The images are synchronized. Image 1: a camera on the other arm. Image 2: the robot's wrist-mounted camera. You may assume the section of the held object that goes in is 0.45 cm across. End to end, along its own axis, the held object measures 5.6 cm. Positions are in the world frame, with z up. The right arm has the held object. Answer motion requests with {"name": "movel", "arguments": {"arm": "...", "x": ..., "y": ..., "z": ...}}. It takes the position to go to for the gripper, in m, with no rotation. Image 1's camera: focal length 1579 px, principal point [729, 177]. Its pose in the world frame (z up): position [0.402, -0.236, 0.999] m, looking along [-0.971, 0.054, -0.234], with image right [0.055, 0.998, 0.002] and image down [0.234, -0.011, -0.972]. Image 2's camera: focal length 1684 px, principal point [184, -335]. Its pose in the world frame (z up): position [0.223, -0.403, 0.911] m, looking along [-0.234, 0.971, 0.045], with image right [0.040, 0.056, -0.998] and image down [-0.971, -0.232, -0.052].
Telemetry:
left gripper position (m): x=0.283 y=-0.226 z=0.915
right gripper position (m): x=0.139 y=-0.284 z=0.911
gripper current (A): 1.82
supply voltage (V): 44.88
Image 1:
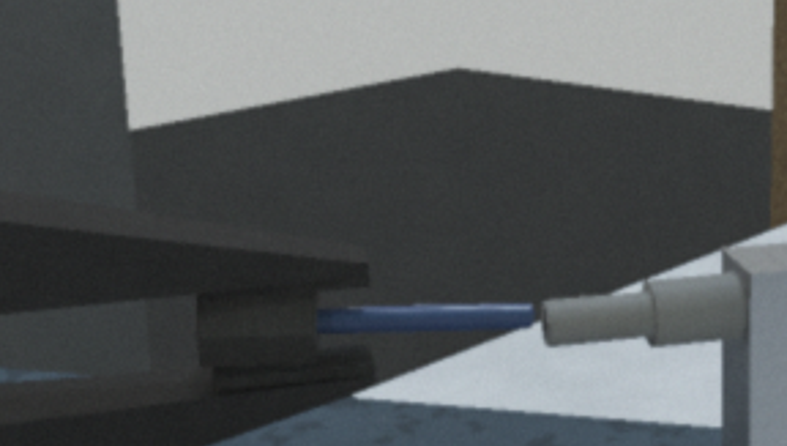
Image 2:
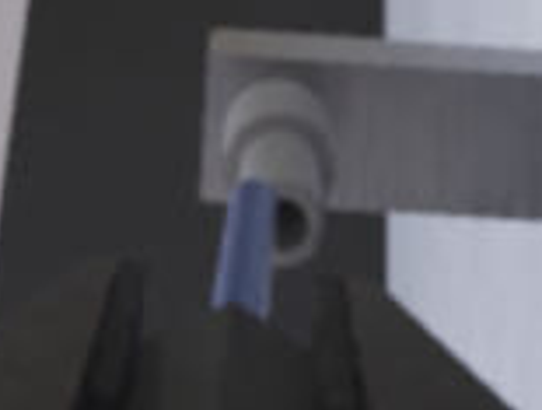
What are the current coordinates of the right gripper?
x=0.139 y=-0.284 z=0.911
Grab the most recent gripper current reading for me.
1.82 A
